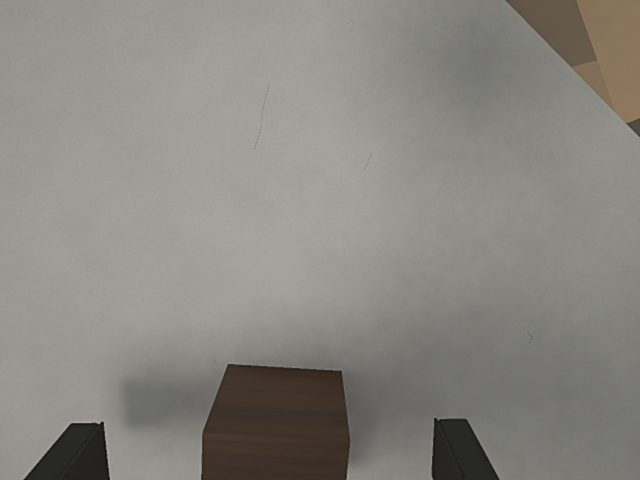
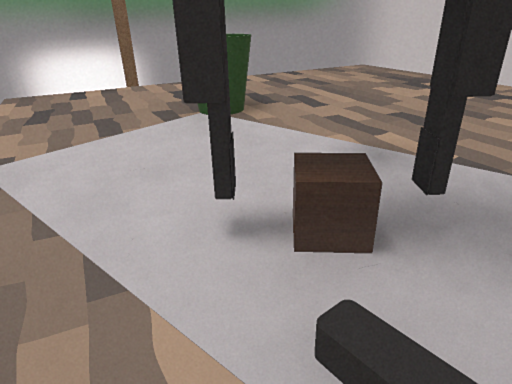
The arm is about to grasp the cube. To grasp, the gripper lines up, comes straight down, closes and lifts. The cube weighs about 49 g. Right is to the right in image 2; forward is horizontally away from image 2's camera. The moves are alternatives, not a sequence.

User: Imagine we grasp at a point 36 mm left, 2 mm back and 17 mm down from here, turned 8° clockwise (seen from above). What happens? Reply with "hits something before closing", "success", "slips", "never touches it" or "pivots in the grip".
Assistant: hits something before closing

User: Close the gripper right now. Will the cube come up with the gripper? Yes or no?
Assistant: Yes

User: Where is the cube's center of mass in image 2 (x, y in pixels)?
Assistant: (331, 200)

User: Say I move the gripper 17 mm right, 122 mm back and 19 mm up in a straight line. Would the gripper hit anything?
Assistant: No

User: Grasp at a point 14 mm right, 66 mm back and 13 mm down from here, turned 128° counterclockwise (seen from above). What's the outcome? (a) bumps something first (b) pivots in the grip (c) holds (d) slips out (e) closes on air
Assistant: a

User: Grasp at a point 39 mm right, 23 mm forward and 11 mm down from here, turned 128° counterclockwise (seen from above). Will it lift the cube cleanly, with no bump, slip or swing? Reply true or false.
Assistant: false

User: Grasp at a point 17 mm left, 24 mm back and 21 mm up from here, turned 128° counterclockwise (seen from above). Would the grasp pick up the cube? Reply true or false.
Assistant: false

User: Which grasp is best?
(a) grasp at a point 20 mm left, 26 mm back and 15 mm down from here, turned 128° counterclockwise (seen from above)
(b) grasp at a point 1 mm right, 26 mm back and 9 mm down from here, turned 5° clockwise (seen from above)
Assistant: (b)

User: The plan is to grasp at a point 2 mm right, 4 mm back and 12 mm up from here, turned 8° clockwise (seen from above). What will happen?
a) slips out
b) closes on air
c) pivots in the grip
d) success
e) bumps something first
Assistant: d

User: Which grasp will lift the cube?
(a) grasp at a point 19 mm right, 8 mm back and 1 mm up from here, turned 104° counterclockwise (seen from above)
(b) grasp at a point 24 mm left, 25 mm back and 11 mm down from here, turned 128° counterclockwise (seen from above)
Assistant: (a)

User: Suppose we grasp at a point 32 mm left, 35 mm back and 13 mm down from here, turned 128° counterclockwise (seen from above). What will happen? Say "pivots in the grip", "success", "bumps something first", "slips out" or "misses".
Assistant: bumps something first

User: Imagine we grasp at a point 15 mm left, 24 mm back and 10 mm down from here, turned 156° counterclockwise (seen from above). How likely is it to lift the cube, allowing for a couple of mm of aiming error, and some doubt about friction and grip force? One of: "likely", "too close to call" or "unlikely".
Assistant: too close to call

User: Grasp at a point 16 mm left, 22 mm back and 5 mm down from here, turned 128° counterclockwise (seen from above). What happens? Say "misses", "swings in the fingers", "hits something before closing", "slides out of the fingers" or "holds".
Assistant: slides out of the fingers

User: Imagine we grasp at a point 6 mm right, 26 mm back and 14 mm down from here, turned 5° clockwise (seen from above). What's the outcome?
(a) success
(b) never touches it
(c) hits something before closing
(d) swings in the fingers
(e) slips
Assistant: a

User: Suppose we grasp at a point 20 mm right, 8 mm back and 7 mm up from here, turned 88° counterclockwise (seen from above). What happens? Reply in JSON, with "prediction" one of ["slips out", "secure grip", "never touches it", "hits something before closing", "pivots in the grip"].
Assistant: {"prediction": "secure grip"}
